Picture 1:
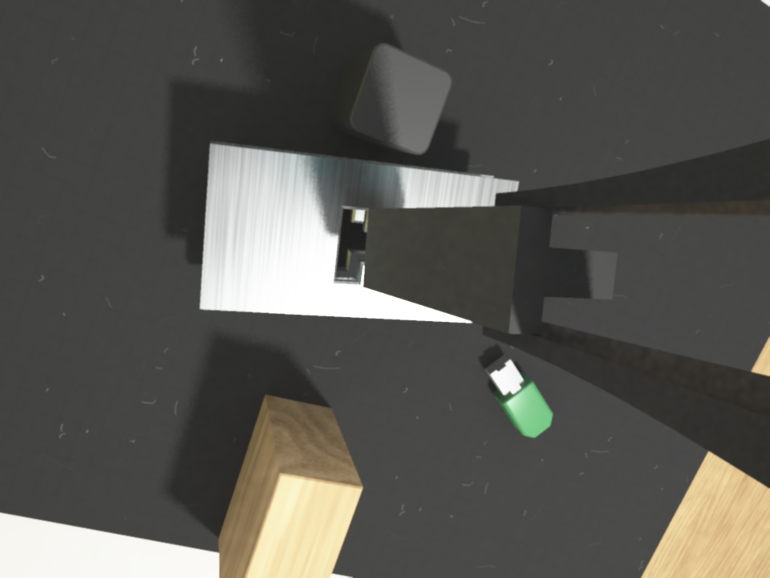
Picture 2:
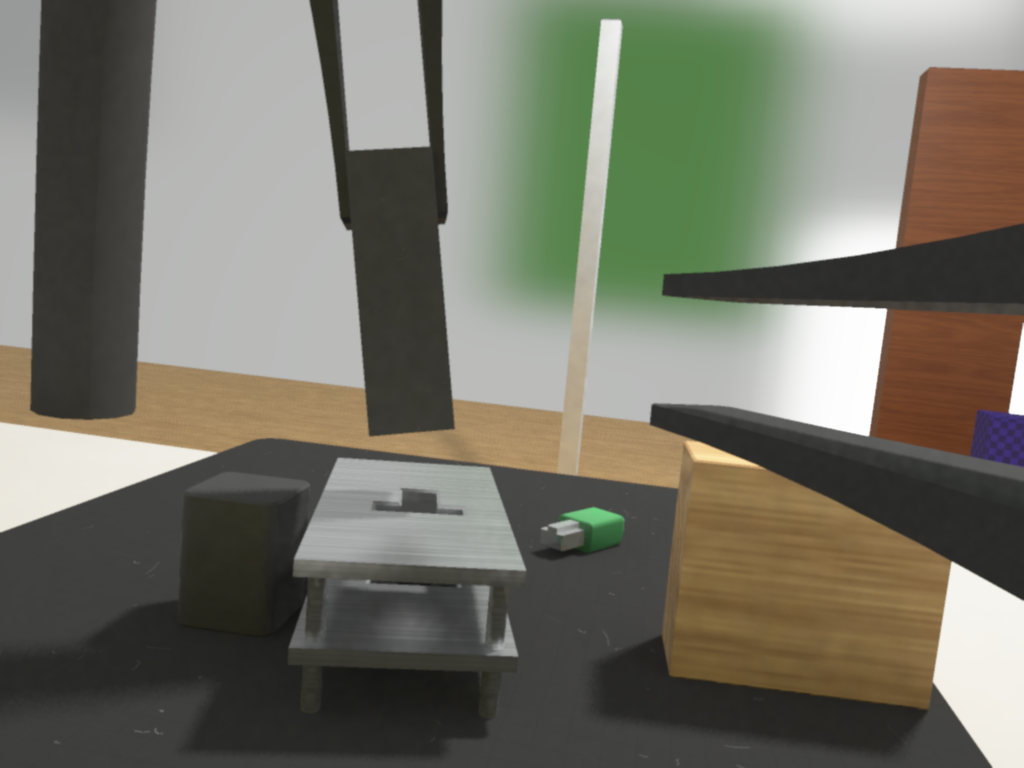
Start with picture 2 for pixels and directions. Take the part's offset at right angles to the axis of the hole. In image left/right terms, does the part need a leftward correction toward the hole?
No
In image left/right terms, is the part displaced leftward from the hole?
Yes
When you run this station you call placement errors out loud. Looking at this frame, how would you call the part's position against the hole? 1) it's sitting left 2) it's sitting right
1
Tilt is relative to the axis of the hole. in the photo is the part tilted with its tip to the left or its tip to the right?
right
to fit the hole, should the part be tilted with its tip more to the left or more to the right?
left
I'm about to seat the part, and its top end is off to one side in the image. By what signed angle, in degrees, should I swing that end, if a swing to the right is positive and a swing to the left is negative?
9°
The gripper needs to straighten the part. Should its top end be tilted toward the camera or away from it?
toward
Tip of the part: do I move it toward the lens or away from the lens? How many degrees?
Away from the lens, 6°
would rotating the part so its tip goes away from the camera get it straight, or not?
yes
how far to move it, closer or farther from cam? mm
closer, 3 mm
